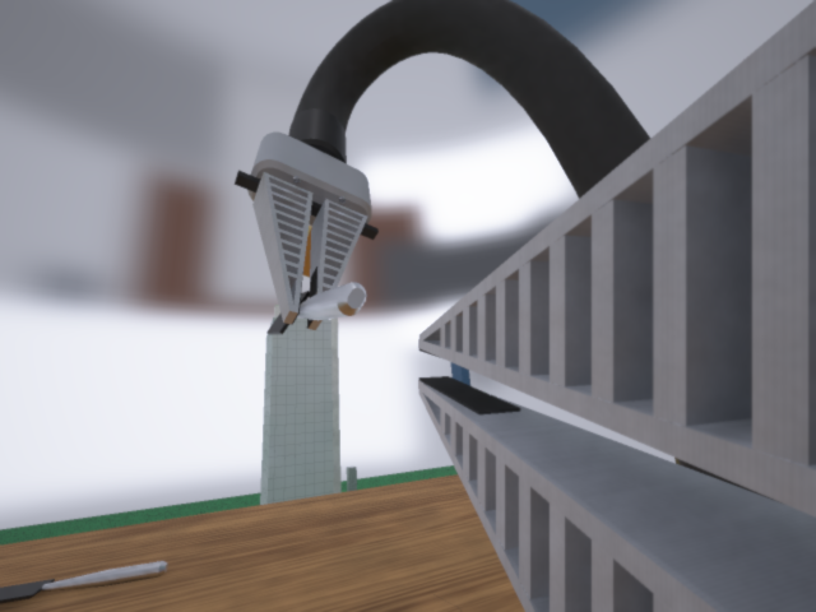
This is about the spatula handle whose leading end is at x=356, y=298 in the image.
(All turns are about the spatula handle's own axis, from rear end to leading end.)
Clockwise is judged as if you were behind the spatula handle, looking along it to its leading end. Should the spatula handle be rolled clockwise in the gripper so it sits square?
yes

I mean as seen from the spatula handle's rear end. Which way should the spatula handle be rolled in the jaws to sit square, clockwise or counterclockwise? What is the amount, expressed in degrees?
clockwise, 20°

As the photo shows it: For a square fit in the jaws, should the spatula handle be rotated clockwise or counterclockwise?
counterclockwise

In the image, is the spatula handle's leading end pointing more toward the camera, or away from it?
toward

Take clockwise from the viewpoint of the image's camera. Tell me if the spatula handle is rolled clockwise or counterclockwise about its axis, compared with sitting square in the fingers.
clockwise
